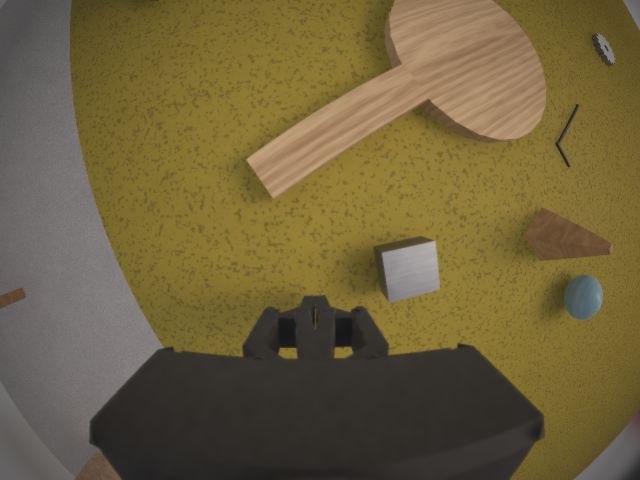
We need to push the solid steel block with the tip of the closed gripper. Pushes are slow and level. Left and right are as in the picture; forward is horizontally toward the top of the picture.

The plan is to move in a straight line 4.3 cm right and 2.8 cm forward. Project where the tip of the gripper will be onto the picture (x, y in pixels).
(392, 259)

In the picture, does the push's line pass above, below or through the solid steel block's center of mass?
Above it

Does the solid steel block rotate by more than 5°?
Yes.

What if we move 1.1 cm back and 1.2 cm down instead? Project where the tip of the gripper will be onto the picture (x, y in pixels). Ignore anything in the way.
(315, 316)

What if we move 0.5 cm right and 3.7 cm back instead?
(323, 361)

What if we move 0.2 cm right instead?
(318, 308)
